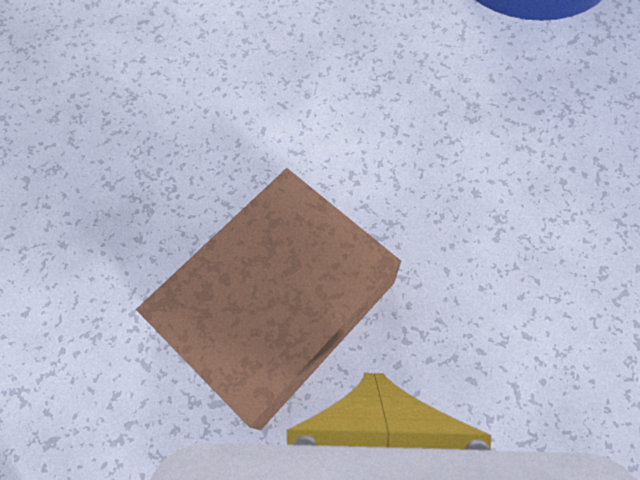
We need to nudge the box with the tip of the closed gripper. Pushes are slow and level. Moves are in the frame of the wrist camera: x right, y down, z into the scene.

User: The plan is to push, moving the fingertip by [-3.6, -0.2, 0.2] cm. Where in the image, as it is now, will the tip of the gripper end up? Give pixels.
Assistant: [258, 372]

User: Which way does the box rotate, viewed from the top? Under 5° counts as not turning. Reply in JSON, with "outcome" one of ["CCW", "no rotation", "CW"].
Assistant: {"outcome": "CW"}
